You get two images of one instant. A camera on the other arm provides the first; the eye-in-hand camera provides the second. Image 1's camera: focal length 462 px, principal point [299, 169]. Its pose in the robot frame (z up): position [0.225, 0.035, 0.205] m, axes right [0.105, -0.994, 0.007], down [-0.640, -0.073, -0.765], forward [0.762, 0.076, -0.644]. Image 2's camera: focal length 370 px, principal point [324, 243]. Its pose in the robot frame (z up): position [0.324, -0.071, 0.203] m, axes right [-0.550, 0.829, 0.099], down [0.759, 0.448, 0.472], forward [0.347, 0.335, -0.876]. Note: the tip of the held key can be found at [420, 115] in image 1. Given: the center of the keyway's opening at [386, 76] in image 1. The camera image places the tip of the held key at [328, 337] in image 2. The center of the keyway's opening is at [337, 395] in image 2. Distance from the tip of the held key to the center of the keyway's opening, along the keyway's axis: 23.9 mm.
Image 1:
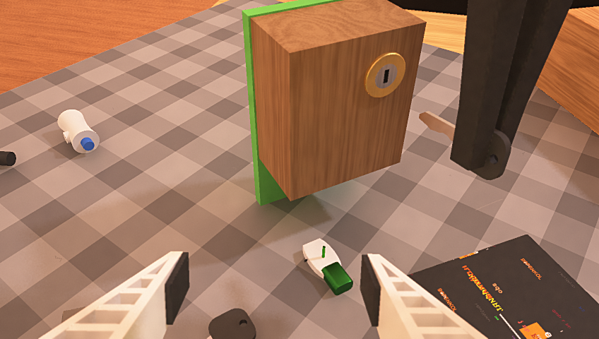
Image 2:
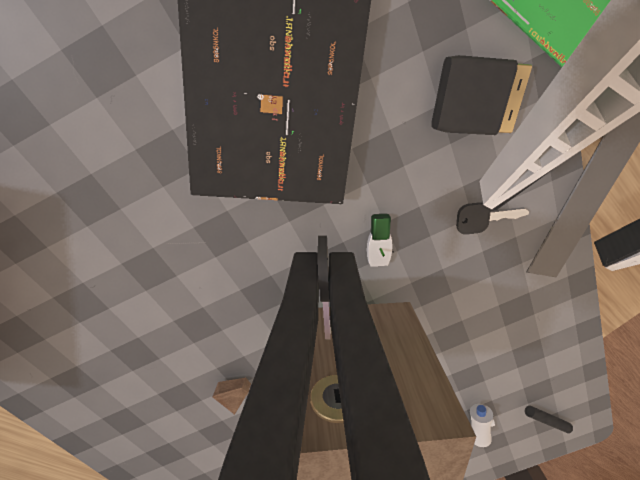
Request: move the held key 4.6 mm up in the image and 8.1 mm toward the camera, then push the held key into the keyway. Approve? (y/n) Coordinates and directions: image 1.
No. Tilt the held key's back end 6° down in the image, pivoting on its tip. Roll it 6° counterclockwise, as seen from its back end. Then make that move, and push it straight in.
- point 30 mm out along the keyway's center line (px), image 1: [427, 107]
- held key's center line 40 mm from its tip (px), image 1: [493, 156]
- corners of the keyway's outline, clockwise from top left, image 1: [384, 70], [389, 68], [387, 82], [383, 83]
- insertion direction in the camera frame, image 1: [-0.46, -0.57, 0.68]
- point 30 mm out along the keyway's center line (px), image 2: [339, 341]
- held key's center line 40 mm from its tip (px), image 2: [323, 258]
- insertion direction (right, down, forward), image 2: [0.00, 0.88, 0.47]
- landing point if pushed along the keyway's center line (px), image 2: [327, 379]
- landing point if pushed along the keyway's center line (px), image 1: [389, 91]

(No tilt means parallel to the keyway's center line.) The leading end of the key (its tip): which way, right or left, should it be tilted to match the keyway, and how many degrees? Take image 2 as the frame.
Left, 3°
